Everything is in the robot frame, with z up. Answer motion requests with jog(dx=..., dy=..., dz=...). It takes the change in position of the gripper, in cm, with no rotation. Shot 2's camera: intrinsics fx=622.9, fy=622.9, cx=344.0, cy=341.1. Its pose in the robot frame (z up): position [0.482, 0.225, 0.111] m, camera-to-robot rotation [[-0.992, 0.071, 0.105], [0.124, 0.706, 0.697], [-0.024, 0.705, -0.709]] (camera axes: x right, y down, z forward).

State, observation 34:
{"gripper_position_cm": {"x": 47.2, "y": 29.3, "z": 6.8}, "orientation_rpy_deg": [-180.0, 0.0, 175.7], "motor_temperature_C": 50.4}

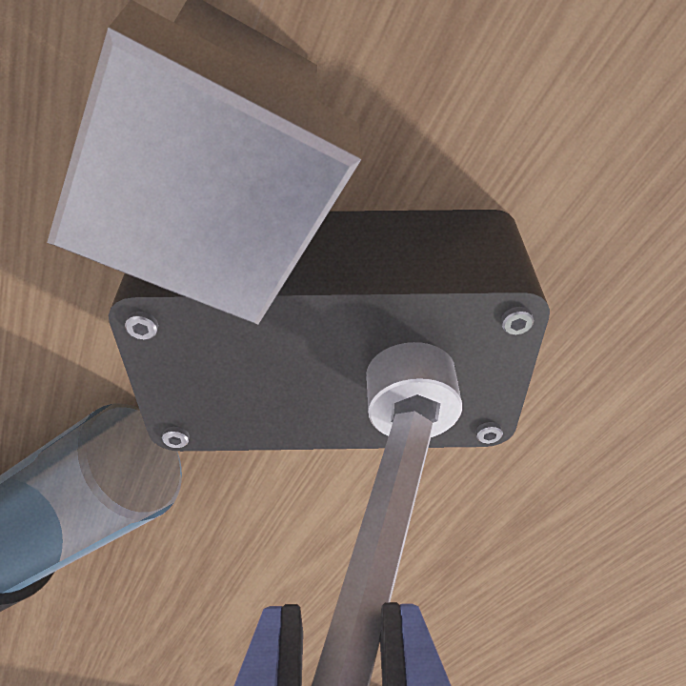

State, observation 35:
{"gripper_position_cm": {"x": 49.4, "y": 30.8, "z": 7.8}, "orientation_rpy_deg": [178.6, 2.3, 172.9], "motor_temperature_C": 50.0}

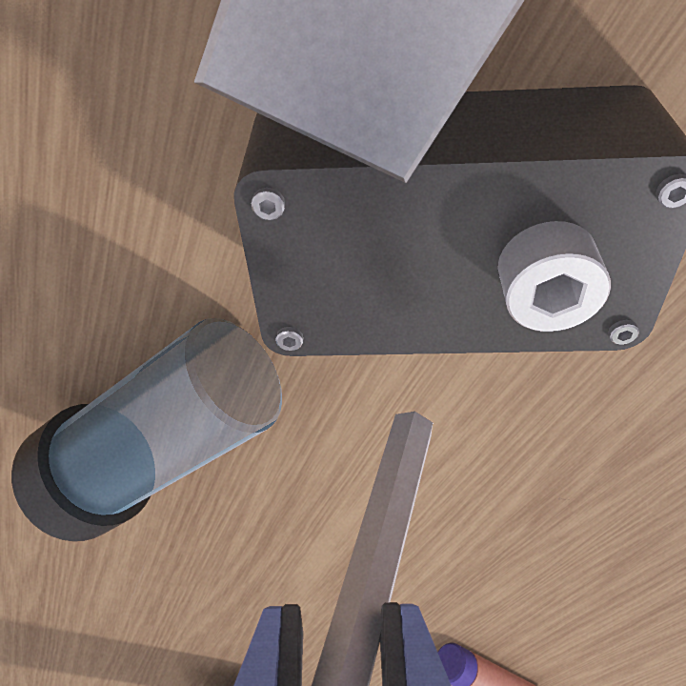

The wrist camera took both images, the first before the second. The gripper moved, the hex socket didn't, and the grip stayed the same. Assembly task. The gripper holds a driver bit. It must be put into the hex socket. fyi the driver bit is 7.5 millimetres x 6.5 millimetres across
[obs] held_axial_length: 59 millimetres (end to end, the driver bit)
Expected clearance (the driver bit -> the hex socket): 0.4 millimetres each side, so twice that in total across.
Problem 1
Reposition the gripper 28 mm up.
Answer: jog(dx=0.0, dy=0.0, dz=2.8)

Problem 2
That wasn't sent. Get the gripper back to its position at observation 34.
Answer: jog(dx=-2.2, dy=-1.5, dz=-1.0)
